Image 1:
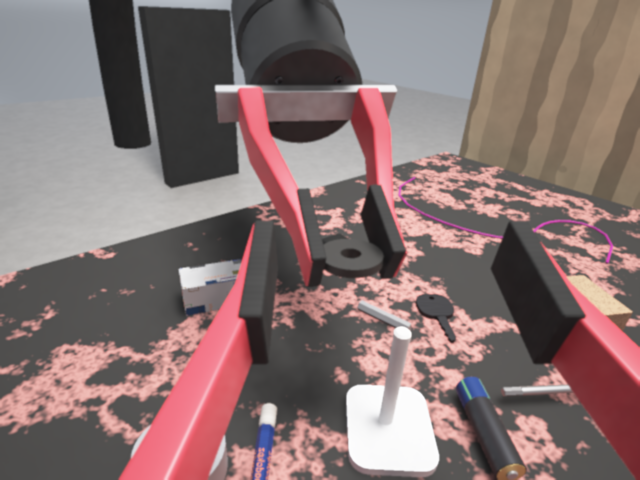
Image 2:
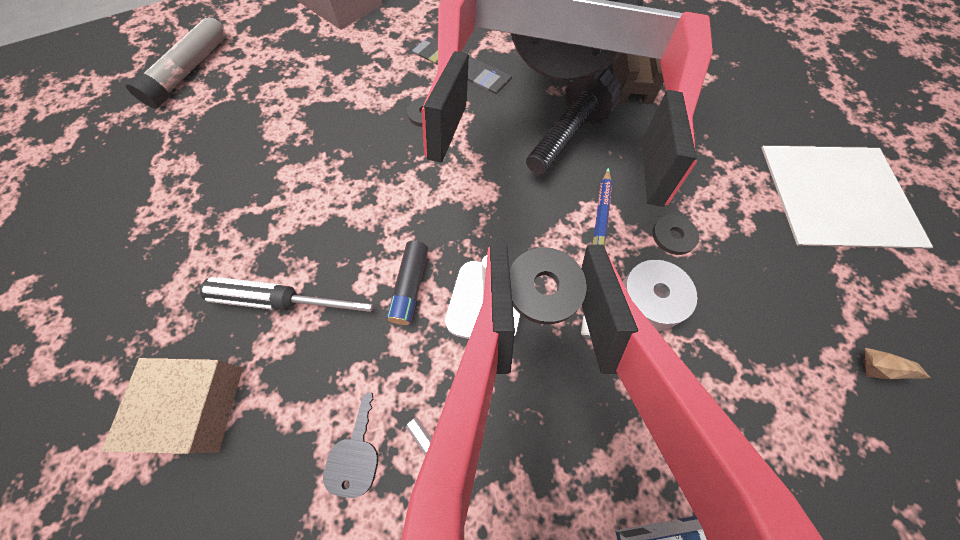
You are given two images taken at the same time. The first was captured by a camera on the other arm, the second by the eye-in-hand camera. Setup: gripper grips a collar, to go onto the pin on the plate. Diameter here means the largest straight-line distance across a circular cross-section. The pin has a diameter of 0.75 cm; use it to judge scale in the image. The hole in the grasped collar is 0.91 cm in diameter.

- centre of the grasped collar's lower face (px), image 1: (350, 261)
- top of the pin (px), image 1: (402, 331)
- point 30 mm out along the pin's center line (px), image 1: (413, 273)
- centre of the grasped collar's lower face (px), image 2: (544, 287)
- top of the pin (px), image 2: (490, 261)
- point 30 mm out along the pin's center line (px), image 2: (491, 226)
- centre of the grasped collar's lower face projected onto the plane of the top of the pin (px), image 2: (536, 307)
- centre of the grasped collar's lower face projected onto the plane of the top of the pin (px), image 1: (346, 304)
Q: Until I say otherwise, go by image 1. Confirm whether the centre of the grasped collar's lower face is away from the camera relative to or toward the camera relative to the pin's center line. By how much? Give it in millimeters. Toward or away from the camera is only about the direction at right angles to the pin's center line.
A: away, 12.2 mm
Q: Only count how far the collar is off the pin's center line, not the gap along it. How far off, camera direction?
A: 12.2 mm too far from the camera.
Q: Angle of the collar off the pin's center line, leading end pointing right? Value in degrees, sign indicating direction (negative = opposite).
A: +1.4
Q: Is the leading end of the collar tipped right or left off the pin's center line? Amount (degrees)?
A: right, 1.4°
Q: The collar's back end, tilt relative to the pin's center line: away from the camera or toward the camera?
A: away
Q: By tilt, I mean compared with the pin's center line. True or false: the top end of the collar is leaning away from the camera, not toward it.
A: True
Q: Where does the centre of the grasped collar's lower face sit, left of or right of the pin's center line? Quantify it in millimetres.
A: left, 26.7 mm
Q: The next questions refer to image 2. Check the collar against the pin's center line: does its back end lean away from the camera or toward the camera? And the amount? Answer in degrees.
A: toward, 2.1°
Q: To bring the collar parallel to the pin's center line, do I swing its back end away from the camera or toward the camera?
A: away
